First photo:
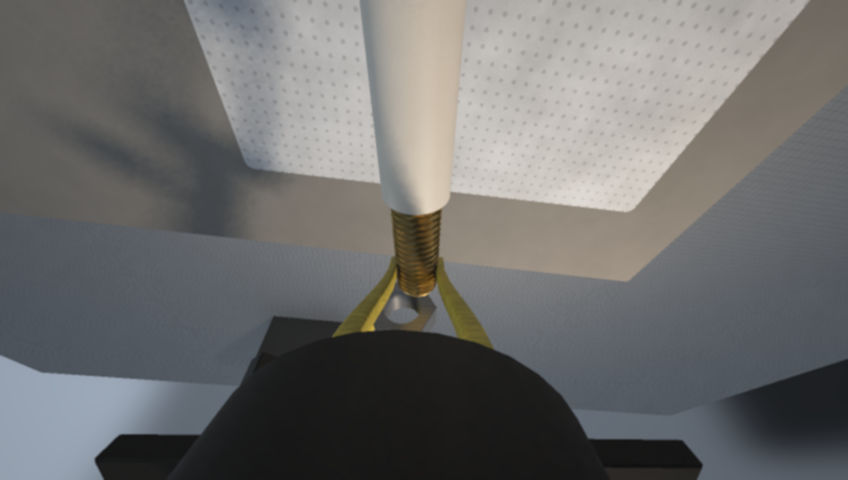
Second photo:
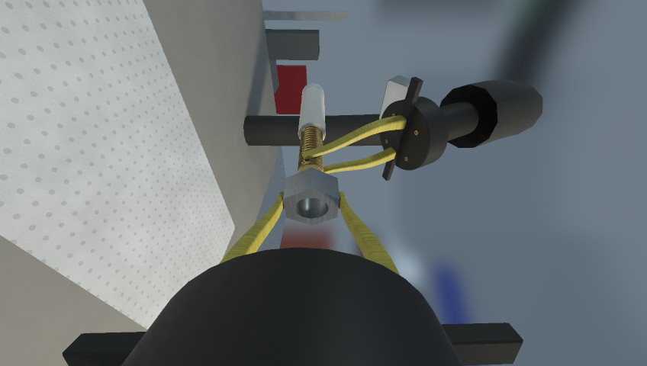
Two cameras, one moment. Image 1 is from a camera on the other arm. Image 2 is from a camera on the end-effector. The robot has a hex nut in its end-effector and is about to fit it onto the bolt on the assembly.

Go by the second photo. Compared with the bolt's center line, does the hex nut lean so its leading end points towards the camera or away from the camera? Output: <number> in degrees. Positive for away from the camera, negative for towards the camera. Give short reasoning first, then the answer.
If it were straight, the hex nut would be seen about 48° from end-on
It's seen about 48° from end-on
Its tail end leans 48 - 48 = 0°
Answer: 0
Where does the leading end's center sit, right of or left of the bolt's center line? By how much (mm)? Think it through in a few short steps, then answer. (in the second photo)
Leading end at (312, 187), bolt at (310, 174)
Gap along the axis ≈ 24.3 mm
Pushed straight on, it lands at (312, 166)
Its miss has a component of 1.8 px right
Scale that way ≈ 1.14 px/mm
Offset = 1.8 / 1.14 = 1.6 mm
Answer: 1.6 mm right
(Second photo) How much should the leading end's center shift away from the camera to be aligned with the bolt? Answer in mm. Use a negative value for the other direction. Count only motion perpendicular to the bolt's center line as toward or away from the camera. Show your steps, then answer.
The second photo: leading end at (312, 187), bolt at (310, 174)
The first photo: leading end at (402, 306), bolt at (417, 280)
Let g be the gap along the axis, d the offset away from the second photo's camera, and s the offset to the right in the second photo
s ≈ 1.6 mm
In the second photo it looks 10.1 mm out along the axis: 0.7 g + 0.71 d = 10.1
In the first photo it looks -9.9 mm across the axis (right is positive): 1.0 d = -9.9
Solving: g = 24.5 mm, d = -9.9 mm
Answer: 9.9
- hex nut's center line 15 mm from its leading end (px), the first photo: (403, 318)
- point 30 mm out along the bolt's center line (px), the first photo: (417, 308)
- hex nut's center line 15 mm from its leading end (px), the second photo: (311, 202)
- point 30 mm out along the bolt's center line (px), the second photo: (309, 201)
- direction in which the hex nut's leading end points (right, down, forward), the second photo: [-0.03, -0.72, 0.69]
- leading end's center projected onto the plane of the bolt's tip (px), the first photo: (400, 283)
